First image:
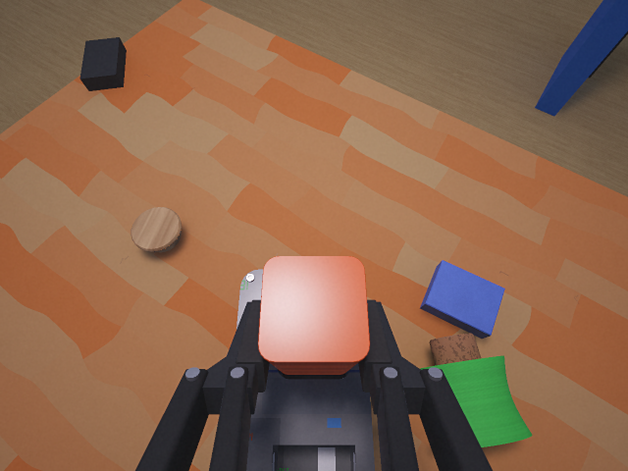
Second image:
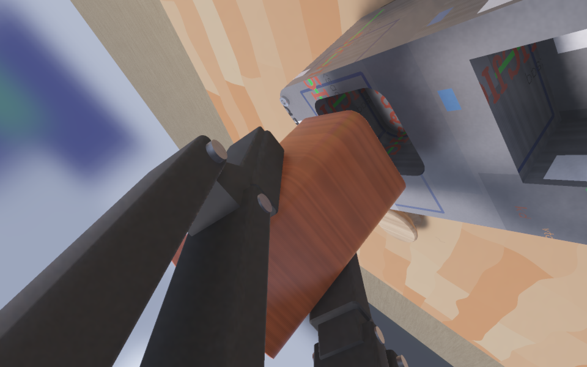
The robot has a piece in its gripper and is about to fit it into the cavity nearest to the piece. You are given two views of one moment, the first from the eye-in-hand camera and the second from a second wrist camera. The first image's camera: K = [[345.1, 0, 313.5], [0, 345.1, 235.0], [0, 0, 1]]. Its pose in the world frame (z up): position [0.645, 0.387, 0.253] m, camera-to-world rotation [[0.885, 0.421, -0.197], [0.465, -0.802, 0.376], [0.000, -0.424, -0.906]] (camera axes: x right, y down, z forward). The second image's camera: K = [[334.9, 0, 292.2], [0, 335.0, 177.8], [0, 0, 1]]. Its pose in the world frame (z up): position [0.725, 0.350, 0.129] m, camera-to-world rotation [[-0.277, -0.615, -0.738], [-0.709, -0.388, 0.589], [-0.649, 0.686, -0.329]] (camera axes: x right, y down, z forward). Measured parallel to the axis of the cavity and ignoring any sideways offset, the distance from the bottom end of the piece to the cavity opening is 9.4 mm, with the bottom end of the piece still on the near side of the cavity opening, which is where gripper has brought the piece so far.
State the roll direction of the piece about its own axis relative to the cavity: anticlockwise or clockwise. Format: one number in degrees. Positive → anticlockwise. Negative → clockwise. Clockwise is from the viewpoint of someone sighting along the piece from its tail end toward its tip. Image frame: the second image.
0
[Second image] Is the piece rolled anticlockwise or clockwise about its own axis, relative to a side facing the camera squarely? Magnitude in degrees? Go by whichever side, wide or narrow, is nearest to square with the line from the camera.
29 degrees clockwise
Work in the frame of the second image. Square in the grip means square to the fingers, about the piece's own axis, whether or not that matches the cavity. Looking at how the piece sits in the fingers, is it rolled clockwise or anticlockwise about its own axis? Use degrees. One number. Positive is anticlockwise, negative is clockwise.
0
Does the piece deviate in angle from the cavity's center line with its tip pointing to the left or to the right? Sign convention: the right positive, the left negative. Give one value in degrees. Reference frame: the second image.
0
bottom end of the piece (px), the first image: (313,337)
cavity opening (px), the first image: (313,340)
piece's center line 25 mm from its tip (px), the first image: (313,328)
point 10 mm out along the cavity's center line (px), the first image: (313,337)
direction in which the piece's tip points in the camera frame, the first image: [0.00, 0.42, 0.91]
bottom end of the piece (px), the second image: (351,152)
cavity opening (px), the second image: (365,136)
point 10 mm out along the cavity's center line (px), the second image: (350,153)
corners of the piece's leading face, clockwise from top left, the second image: (298,119), (359,107), (411,191), (345,184)
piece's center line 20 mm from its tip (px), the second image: (317,190)
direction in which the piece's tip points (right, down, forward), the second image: [0.65, -0.69, 0.33]
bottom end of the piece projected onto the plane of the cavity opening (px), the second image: (365,136)
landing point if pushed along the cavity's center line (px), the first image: (313,340)
